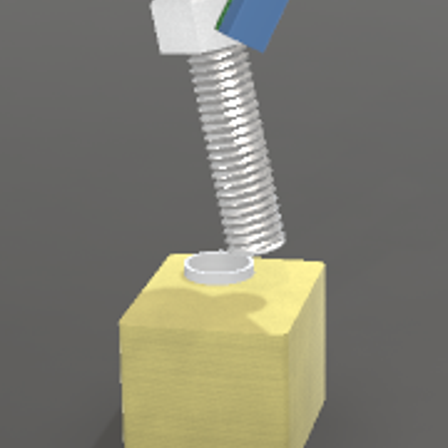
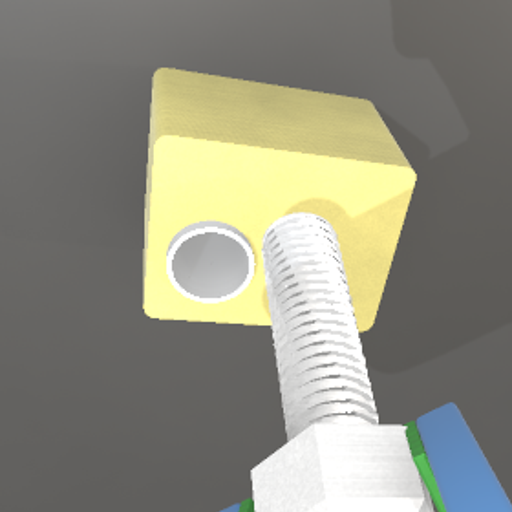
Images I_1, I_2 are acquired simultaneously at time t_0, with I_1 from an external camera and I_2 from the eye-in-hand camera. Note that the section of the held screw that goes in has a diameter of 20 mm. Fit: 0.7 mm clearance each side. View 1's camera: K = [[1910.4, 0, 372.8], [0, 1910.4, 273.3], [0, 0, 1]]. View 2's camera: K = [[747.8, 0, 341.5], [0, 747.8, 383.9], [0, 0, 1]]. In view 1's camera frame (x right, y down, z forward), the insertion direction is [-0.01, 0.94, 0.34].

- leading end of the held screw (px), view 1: (257, 247)
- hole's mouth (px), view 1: (219, 262)
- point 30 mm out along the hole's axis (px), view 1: (217, 178)
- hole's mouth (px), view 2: (211, 266)
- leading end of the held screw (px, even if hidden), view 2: (299, 241)
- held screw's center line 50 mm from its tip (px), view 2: (326, 392)
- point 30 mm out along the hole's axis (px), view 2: (218, 330)
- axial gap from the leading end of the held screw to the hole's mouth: 13.3 mm
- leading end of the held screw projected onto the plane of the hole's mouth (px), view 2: (291, 216)
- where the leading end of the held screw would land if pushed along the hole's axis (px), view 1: (257, 284)

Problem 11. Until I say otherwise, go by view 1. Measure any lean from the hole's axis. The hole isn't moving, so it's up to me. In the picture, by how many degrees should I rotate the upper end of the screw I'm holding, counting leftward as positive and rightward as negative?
-10.2°

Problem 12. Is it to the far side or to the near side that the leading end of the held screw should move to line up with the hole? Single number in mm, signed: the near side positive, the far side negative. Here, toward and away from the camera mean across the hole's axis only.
-23.2

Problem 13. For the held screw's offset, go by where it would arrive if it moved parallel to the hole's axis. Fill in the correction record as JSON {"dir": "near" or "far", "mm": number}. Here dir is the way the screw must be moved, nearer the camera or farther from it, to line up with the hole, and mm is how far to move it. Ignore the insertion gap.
{"dir": "far", "mm": 23.2}

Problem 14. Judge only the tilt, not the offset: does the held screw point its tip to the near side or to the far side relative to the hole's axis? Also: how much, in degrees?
near side, 2.3°

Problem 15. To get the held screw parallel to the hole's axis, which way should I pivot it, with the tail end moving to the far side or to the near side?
near side

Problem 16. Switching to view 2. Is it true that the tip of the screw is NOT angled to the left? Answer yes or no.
yes

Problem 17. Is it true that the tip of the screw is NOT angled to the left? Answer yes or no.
yes
